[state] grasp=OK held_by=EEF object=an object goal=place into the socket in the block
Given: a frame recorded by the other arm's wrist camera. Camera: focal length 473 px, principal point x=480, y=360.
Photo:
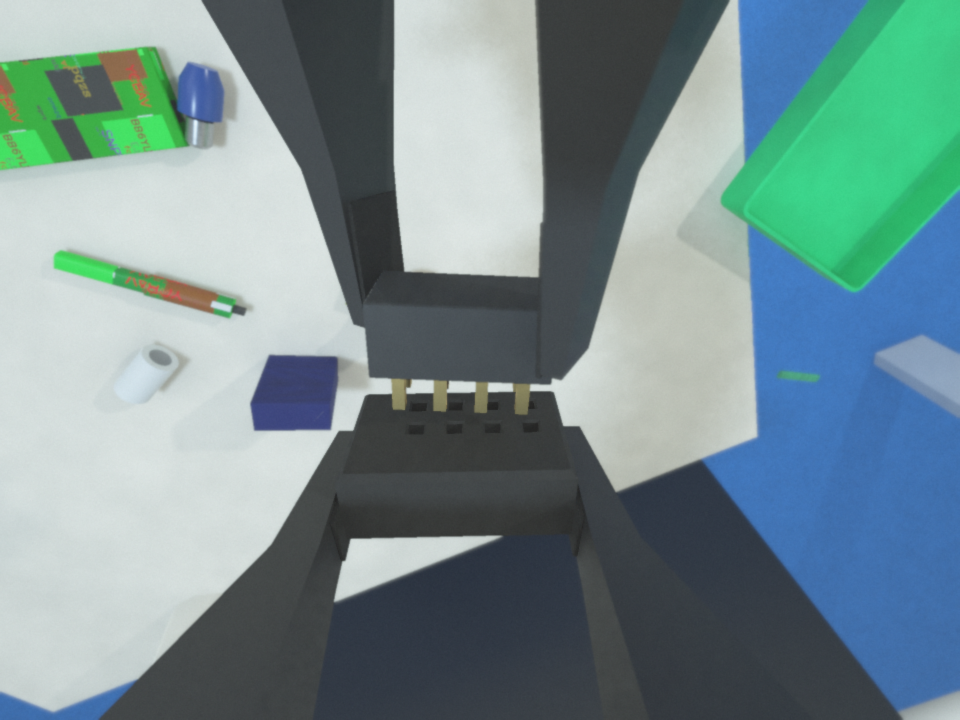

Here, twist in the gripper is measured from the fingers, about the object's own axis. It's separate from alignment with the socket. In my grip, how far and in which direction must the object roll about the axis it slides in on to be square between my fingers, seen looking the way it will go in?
30.7° clockwise
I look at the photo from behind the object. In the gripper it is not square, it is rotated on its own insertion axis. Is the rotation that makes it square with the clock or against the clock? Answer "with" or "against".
with
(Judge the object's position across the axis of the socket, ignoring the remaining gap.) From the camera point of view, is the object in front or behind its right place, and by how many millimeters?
In front, 1.8 mm
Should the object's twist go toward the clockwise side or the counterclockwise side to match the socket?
counterclockwise
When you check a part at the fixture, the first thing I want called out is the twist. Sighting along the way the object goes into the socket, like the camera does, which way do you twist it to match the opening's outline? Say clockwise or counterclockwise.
counterclockwise
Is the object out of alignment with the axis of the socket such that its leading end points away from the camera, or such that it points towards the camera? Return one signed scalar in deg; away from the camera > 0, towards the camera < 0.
-0.6
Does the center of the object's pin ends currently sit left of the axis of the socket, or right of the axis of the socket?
left
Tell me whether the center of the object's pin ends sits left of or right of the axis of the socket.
left
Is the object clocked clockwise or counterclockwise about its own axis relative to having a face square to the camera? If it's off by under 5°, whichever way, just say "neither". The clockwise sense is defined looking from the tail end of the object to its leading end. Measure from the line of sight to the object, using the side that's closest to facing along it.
neither
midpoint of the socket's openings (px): x=473, y=415
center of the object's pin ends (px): x=461, y=397
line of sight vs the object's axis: 56.3°
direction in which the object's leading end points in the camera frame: [-0.04, 0.87, 0.49]
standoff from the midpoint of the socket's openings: 0.60 cm
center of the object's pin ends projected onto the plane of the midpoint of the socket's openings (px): x=462, y=420
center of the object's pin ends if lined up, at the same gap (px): x=472, y=392
